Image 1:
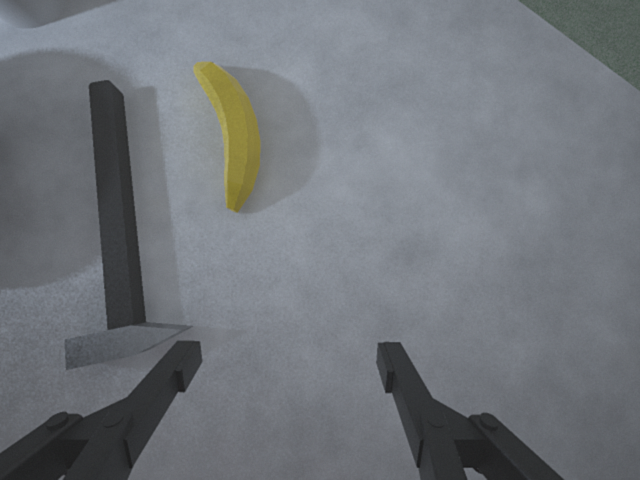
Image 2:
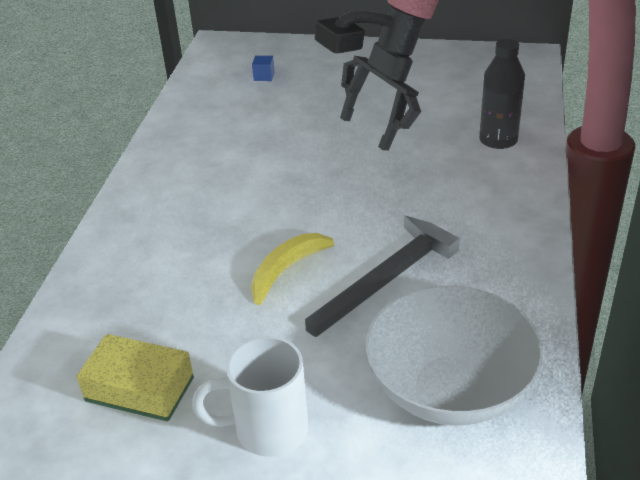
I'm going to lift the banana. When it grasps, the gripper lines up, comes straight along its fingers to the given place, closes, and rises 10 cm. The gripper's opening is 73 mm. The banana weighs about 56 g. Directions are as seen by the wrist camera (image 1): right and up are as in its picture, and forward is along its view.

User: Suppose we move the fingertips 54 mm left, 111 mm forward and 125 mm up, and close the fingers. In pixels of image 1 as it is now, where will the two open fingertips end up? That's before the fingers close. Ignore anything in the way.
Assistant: (193, 143) and (283, 145)

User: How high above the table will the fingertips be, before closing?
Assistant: 9 mm

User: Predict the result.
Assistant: It's held firmly, and lifts cleanly.
